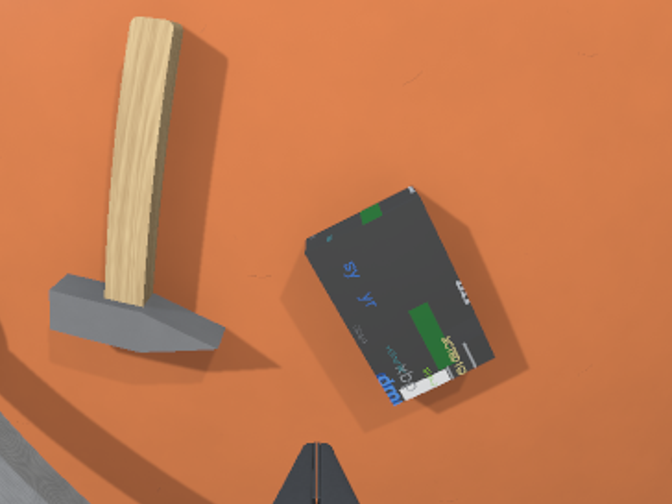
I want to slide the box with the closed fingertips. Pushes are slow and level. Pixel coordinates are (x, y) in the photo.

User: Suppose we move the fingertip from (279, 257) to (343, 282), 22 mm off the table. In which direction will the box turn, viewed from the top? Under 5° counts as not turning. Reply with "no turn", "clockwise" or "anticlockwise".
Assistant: clockwise
